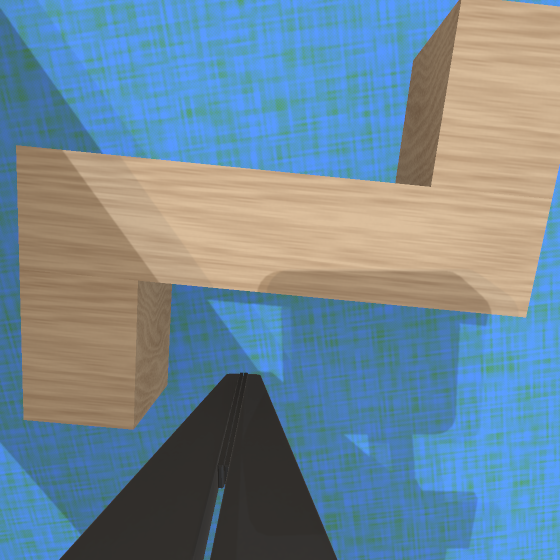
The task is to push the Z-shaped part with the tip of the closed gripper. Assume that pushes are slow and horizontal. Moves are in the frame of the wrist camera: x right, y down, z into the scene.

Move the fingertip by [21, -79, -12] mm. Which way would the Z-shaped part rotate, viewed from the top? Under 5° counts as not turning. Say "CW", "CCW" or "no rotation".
no rotation
